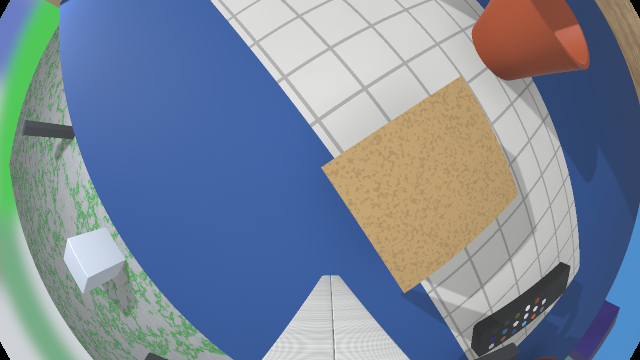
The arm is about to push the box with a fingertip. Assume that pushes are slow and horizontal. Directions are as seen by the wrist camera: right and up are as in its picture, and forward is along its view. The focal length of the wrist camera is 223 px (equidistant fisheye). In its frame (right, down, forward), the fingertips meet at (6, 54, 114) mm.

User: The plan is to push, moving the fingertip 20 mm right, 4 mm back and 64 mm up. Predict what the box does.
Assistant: It slides, and turns clockwise by about 25° (seen from above).

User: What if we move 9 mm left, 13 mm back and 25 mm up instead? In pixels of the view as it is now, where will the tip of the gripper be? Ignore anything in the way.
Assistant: (314, 241)

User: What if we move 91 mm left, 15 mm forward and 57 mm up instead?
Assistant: (188, 174)
